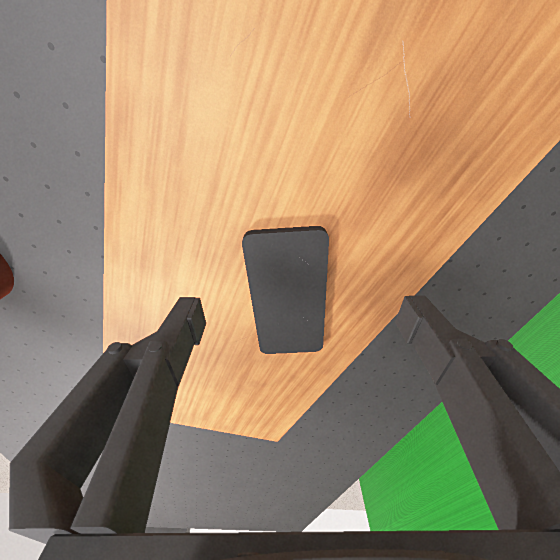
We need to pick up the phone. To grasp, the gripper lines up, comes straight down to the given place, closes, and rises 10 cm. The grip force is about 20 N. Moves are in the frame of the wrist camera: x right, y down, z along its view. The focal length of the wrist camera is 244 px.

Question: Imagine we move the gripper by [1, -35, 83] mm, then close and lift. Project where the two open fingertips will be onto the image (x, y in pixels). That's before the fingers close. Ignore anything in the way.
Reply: [235, 256] and [352, 255]

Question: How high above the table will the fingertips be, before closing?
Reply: 3 mm

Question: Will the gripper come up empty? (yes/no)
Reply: no
